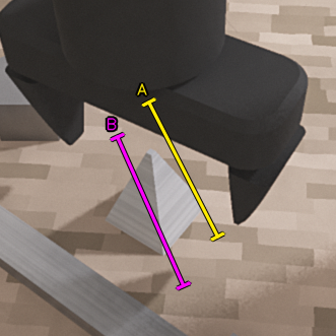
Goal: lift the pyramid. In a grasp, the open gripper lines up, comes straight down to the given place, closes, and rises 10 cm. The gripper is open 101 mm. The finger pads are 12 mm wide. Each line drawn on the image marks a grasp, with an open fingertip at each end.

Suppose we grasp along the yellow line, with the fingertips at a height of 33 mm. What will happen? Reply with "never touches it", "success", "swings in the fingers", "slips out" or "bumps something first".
slips out
